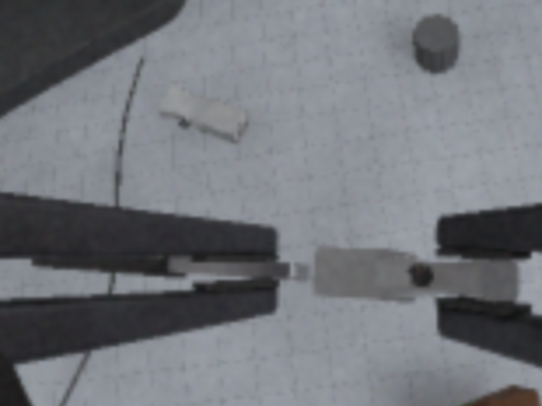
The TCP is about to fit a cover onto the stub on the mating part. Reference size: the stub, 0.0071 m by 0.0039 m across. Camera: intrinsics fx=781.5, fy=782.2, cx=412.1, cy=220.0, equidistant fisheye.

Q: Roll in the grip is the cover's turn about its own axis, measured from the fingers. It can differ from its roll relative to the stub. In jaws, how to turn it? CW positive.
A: -9°
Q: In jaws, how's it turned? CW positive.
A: +9°
